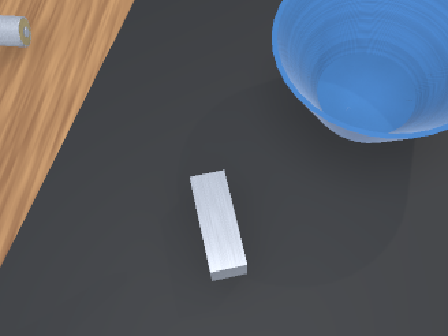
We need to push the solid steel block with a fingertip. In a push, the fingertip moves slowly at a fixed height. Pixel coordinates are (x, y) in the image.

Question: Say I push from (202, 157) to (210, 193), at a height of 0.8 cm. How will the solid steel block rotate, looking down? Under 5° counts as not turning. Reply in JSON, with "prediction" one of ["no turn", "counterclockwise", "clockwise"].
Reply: {"prediction": "no turn"}
